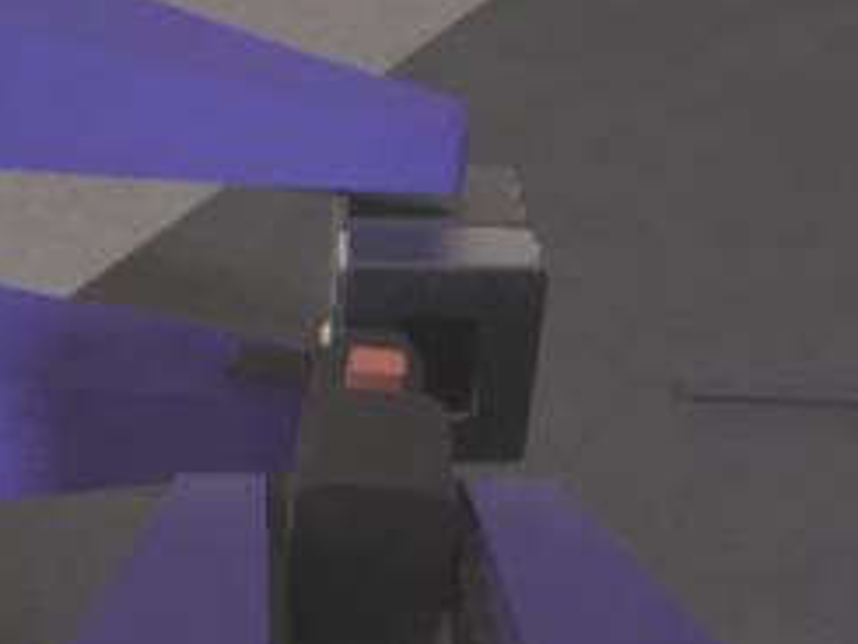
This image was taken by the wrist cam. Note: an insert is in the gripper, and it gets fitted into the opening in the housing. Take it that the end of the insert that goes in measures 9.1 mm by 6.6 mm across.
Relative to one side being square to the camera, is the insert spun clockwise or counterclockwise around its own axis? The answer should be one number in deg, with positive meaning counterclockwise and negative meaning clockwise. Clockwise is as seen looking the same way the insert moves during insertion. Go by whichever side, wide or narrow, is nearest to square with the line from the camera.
-6
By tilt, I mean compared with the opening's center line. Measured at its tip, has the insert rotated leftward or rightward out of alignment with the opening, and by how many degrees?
Rightward, 2°
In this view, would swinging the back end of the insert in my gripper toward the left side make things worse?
Yes
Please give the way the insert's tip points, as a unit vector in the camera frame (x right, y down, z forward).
[0.09, -0.52, 0.85]
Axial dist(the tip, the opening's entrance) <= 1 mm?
Yes
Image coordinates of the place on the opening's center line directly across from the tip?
(436, 370)
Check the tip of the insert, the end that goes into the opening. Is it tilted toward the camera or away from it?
Away from it
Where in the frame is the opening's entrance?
(436, 368)
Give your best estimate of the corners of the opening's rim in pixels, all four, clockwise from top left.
(400, 319), (481, 321), (471, 415), (393, 413)
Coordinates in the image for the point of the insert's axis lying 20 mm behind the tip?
(365, 478)
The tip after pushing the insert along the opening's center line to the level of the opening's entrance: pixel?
(365, 368)
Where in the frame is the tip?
(365, 370)
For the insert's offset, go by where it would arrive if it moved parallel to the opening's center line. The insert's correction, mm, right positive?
7 mm
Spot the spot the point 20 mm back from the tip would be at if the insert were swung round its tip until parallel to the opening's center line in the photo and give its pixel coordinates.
(374, 485)
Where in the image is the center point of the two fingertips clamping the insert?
(360, 508)
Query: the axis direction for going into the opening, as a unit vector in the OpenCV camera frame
[0.05, -0.54, 0.84]
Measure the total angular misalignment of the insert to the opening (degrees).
3
